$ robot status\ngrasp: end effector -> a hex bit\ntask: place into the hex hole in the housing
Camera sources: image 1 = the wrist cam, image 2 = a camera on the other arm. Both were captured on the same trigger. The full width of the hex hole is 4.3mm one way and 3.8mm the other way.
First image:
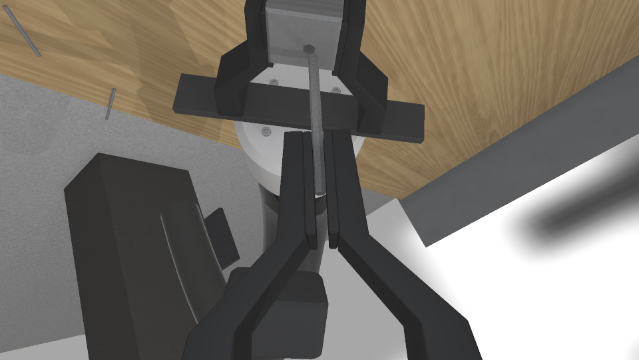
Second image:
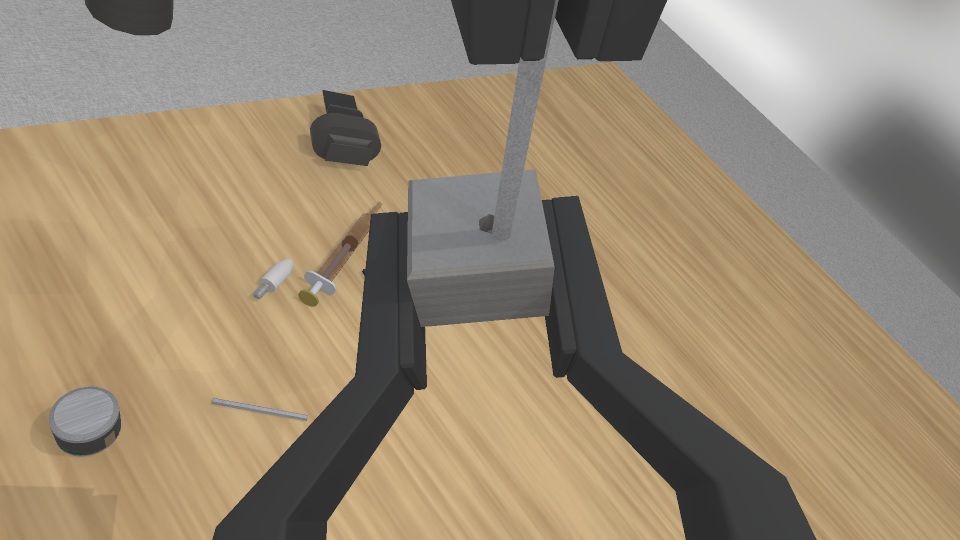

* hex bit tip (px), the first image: [312, 56]
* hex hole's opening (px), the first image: [309, 49]
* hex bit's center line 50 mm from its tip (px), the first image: [320, 193]
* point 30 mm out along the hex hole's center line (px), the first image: [298, 124]
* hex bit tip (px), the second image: [501, 233]
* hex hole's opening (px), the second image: [490, 223]
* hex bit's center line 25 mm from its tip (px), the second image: [525, 101]
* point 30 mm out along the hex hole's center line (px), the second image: [481, 57]
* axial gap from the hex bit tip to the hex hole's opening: 0 mm
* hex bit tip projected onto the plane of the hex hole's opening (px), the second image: [501, 235]
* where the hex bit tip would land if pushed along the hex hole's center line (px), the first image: [313, 55]
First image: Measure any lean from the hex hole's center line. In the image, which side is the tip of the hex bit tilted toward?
Left
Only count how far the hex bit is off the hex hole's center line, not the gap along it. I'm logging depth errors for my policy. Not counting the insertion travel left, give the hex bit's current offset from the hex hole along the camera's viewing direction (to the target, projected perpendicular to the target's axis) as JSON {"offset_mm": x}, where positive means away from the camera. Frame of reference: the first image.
{"offset_mm": 3}
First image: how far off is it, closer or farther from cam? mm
farther, 3 mm
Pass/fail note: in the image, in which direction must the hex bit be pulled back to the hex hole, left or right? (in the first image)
Left
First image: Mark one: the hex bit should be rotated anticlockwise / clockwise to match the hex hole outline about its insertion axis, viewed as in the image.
anticlockwise
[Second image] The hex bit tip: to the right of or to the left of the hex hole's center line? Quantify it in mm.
right, 2 mm
